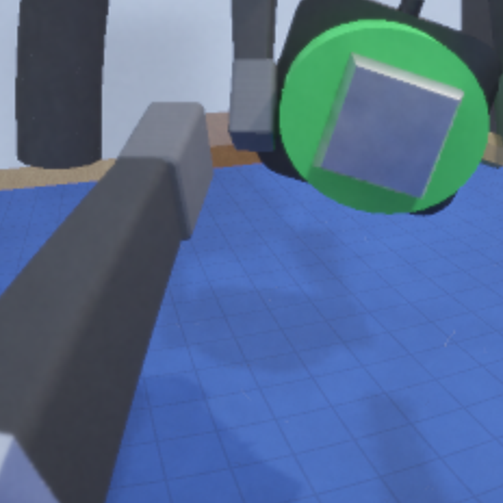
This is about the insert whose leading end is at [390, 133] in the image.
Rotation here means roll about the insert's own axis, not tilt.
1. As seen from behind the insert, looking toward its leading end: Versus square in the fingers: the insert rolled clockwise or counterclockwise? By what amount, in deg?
Counterclockwise, 18°
